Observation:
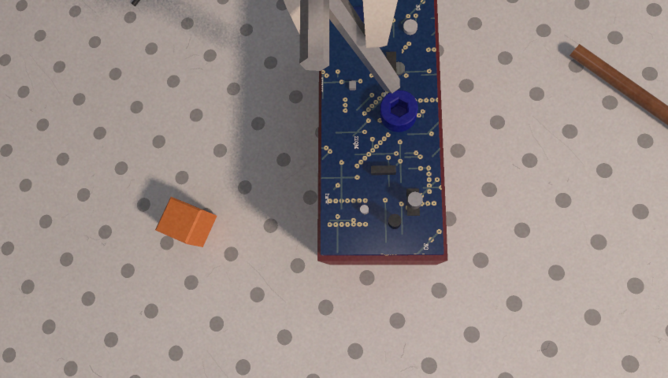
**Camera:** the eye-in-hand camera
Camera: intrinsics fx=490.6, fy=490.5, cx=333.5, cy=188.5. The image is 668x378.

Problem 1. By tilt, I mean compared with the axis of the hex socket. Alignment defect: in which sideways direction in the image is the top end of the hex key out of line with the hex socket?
Left
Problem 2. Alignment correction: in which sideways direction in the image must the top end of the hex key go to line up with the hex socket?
Right
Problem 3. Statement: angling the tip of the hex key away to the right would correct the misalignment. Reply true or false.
false
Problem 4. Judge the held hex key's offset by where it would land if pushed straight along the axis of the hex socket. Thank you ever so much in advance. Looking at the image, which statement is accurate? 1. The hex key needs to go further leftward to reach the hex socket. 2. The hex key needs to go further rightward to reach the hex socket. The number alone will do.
2
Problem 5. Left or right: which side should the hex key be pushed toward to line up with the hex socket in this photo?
right
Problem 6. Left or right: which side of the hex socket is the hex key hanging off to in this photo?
left
